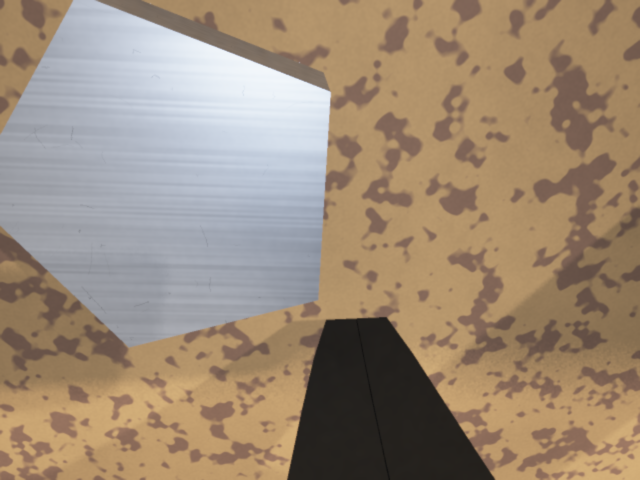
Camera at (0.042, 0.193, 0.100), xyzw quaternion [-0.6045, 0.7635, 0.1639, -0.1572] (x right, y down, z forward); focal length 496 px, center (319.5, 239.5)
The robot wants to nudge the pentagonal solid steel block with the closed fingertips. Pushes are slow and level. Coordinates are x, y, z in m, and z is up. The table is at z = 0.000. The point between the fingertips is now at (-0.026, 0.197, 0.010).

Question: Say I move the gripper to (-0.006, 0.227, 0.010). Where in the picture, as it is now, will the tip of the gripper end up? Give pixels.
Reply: (196, 286)

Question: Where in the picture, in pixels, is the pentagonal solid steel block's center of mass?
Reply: (181, 179)

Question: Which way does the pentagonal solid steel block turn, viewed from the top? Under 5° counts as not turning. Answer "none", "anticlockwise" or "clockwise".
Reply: clockwise

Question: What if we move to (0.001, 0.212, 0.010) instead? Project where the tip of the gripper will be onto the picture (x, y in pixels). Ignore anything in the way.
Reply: (253, 243)

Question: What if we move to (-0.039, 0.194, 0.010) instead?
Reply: (376, 375)
